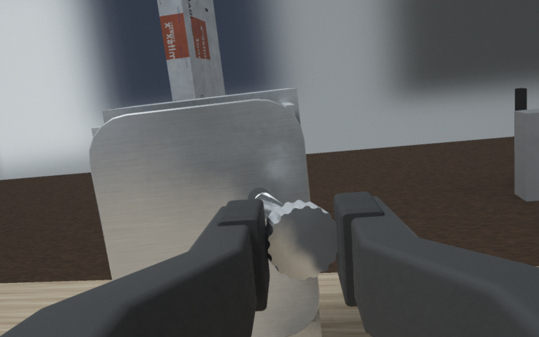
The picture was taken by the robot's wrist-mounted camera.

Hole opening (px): (259, 199)
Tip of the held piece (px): (263, 203)
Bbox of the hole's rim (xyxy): [247, 187, 271, 210]
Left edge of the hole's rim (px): (247, 199)
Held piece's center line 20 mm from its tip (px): (278, 217)
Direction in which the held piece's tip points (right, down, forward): [-0.24, -0.14, 0.96]
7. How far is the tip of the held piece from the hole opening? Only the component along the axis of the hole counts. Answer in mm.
Unclear when looking along the axis: about 0 to 13 mm. A side view would help.
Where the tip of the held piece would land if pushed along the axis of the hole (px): (263, 201)
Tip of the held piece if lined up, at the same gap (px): (259, 201)
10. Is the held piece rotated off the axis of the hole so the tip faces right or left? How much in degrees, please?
12° left
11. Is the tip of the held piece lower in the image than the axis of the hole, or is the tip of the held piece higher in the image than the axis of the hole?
Lower
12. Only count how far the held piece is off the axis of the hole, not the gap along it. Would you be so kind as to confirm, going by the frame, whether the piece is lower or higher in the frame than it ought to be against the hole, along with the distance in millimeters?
Lower, 1 mm
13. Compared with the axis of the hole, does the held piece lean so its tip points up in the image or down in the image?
Down
